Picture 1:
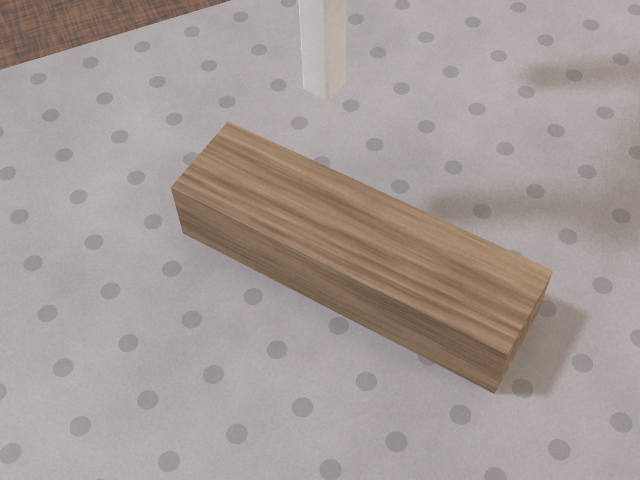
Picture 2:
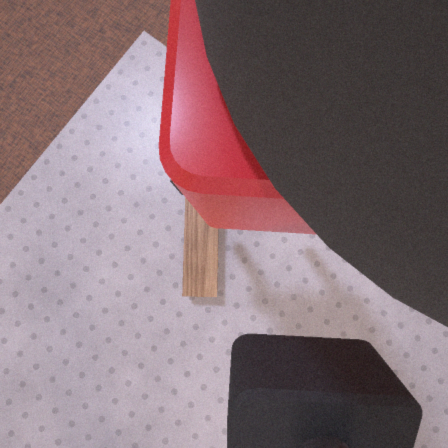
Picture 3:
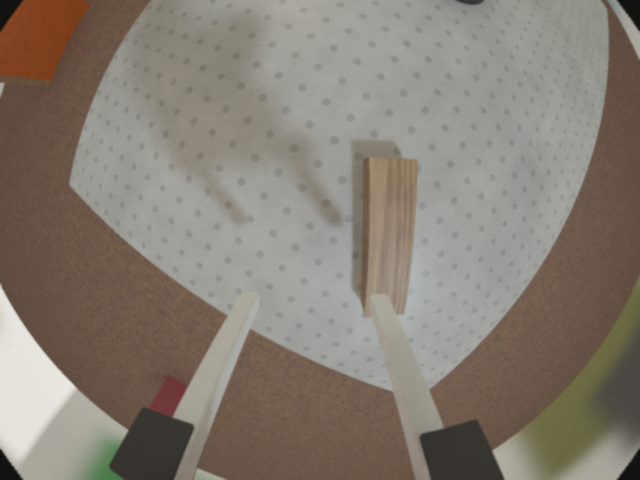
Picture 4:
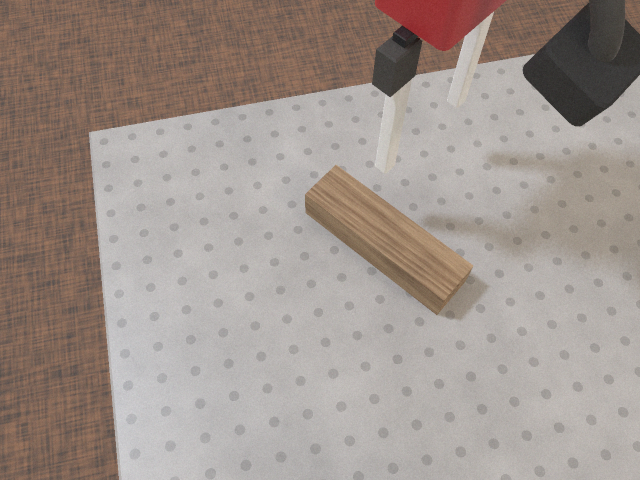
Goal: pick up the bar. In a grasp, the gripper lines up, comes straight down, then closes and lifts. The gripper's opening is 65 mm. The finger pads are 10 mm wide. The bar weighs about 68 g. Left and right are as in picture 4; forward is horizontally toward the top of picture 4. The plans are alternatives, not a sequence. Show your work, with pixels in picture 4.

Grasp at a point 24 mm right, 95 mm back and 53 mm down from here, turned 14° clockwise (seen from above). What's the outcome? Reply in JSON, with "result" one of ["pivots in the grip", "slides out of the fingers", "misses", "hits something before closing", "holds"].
Open fingertips: (416, 315) and (491, 268)
Their height above the table: 13 mm
Way in: clear.
The fingers overlap it by 15 mm from their tips.
They meet a corner or a slope.
That's too steep for friction to hold.
Answer: {"result": "slides out of the fingers"}

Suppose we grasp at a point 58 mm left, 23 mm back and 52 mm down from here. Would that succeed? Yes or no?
Open fingertips: (304, 228) and (364, 173)
Their height above the table: 14 mm
Way in: clear.
The fingers overlap it by 14 mm from their tips.
Width at the pads: 33 mm
Once gripped, the pads press on it head-on.
Weight: about 68 g
Center of mass: (385, 237), 47 mm horizontally from the middle of where it's gripped
The pads can hold that.
Answer: Yes

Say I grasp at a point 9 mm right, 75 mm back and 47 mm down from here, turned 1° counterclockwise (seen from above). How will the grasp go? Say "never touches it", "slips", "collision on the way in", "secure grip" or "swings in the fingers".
Open fingertips: (401, 294) and (460, 232)
Their height above the table: 18 mm
Way in: clear.
The fingers overlap it by 9 mm from their tips.
Width at the pads: 33 mm
Once gripped, the pads press on it head-on.
Weight: about 68 g
Center of mass: (385, 237), 37 mm horizontally from the middle of where it's gripped
The pads can hold that.
Answer: secure grip
